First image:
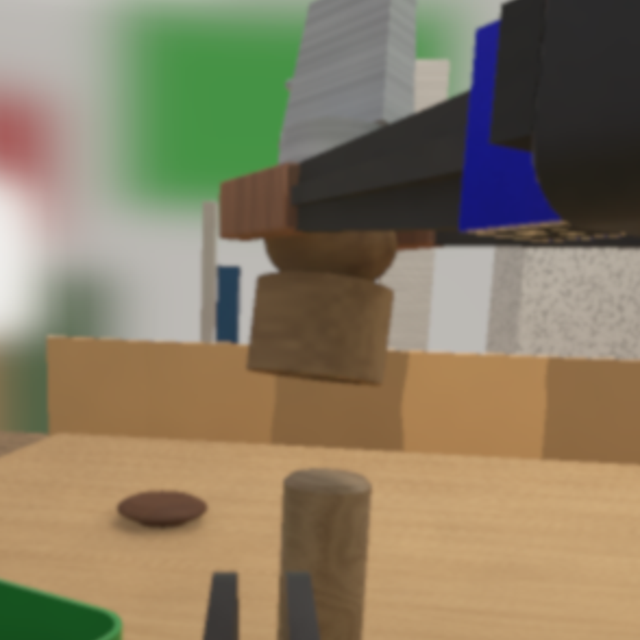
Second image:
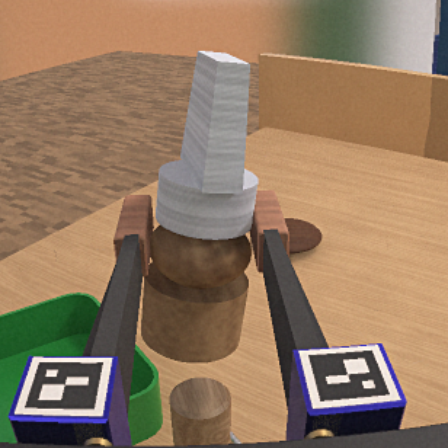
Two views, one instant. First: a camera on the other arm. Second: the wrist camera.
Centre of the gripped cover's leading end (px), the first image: (313, 377)
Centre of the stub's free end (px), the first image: (327, 476)
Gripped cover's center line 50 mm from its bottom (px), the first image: (339, 168)
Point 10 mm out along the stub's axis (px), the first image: (329, 436)
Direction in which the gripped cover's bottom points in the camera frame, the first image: [-0.12, 0.99, 0.06]
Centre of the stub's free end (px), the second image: (199, 394)
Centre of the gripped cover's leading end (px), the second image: (190, 334)
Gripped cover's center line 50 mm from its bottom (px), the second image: (206, 193)
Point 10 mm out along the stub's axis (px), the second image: (199, 373)
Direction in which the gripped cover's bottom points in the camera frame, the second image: [-0.10, 0.93, 0.35]
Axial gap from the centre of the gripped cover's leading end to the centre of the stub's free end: 23.7 mm
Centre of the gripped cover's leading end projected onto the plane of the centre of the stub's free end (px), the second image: (193, 386)
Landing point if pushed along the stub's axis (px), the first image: (309, 473)
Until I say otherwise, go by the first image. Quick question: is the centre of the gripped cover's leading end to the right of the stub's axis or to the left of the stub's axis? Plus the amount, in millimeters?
Left, 4.6 mm
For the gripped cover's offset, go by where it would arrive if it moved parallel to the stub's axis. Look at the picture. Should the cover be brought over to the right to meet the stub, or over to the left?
right
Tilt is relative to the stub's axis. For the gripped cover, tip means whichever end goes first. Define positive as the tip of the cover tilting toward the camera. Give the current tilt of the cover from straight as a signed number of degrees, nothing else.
8
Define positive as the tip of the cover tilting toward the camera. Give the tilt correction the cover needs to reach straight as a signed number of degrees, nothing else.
-8
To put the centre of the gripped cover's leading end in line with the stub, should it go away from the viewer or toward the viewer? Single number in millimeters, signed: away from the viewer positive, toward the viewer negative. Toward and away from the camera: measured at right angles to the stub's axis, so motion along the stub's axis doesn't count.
-2.3
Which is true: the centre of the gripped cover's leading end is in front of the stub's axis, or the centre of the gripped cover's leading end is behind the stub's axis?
Behind
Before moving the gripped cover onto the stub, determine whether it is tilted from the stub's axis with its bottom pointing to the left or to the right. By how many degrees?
Left, 4 deg
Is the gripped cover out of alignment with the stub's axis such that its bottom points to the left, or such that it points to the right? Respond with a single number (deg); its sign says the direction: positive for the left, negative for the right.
4
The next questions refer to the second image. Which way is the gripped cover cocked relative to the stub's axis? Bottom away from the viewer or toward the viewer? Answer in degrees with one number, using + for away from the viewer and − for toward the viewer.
-4
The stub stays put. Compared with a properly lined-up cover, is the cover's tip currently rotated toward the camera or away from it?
The tip is rotated 4° toward the camera.
